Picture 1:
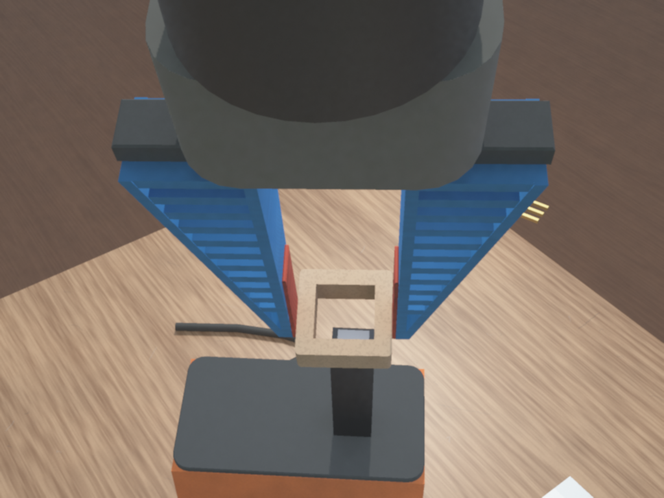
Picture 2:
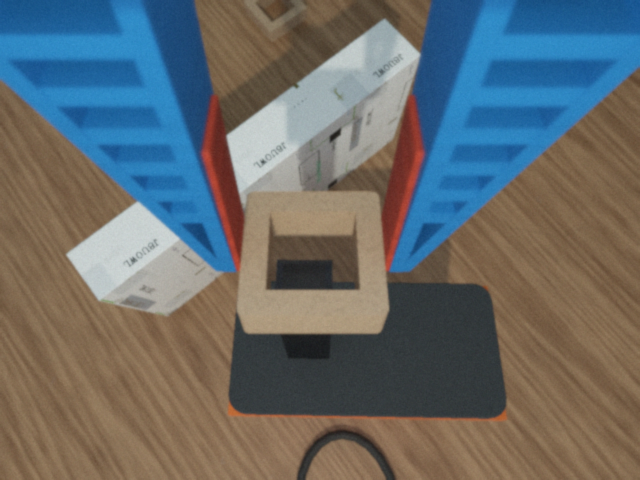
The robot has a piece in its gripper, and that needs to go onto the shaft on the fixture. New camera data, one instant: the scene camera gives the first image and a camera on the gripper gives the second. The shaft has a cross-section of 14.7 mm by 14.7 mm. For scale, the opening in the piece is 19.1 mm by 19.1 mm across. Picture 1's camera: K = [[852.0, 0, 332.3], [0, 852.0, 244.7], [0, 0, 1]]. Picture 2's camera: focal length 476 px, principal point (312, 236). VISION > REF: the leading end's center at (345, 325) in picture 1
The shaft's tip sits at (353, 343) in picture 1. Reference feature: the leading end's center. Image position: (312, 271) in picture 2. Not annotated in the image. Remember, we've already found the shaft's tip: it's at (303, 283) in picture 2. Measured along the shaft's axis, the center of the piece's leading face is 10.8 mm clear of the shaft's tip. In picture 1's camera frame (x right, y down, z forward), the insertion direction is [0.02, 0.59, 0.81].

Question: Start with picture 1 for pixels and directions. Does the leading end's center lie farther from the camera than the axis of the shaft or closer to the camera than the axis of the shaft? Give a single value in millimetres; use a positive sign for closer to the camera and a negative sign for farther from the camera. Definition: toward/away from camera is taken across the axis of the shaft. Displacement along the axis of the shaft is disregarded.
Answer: -0.9
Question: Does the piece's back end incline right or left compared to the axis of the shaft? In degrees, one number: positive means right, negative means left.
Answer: -1
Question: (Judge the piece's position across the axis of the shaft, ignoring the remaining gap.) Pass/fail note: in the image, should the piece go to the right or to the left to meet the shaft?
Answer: To the right
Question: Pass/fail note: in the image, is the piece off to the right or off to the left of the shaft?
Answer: Off to the left
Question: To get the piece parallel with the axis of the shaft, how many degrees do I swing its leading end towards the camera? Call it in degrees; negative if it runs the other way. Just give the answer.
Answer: 6
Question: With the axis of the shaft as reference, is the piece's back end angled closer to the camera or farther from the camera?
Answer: Closer
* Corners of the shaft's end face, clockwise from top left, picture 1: (338, 329), (369, 330), (368, 358), (336, 357)
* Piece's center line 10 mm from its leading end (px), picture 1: (344, 312)
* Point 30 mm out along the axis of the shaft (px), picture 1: (352, 295)
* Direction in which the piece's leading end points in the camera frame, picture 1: [0.04, 0.50, 0.87]
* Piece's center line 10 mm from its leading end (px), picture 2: (312, 250)
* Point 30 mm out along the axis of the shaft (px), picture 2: (298, 232)
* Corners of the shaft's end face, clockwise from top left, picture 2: (283, 263), (325, 264), (324, 304), (281, 304)
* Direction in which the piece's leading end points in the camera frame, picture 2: [0.00, 0.52, 0.85]
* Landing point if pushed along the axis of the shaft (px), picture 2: (313, 286)
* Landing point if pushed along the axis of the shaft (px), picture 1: (345, 341)
